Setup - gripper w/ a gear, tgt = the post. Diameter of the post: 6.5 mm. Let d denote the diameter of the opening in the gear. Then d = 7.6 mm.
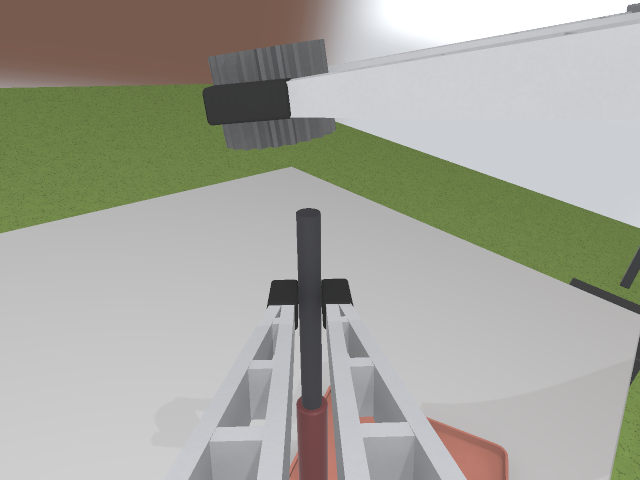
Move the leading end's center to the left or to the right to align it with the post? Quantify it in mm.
6.3 mm right
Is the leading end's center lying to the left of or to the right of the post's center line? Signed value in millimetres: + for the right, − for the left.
-6.3
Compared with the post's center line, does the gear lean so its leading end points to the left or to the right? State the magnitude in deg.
7.7 deg right
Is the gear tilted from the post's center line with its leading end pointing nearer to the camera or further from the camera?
nearer
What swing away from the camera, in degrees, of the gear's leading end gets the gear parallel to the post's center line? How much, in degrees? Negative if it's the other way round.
4.1
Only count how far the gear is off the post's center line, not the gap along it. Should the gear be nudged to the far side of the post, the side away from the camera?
No
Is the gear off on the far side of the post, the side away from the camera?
Yes
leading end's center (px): (281, 136)
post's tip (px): (308, 212)
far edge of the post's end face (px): (307, 208)
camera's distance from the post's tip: 13.1 cm
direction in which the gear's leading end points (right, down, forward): [0.14, 0.92, 0.36]
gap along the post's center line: 20.0 mm
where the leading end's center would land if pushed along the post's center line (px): (284, 211)
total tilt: 8.7 deg
